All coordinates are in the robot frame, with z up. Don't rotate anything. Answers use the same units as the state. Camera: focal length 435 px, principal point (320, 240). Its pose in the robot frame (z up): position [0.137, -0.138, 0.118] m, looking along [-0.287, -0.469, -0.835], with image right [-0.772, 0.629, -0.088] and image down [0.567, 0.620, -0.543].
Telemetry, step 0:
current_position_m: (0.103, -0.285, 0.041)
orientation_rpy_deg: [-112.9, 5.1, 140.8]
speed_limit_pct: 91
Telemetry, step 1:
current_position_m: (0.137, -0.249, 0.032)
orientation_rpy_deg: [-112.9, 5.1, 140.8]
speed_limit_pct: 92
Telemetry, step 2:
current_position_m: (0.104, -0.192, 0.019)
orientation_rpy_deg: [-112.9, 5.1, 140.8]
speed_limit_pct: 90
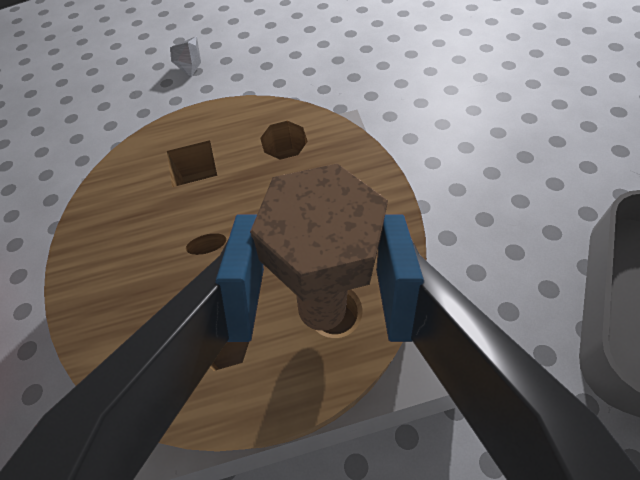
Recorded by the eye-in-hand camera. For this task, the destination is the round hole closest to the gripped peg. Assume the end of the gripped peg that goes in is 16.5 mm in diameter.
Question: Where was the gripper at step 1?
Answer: (0.137, -0.249, 0.032)
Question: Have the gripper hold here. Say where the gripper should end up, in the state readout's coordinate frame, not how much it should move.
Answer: (0.104, -0.192, 0.019)
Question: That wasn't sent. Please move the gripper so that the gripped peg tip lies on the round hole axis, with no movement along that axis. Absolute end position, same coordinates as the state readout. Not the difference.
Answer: (0.100, -0.191, 0.019)
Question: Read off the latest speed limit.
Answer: 90%
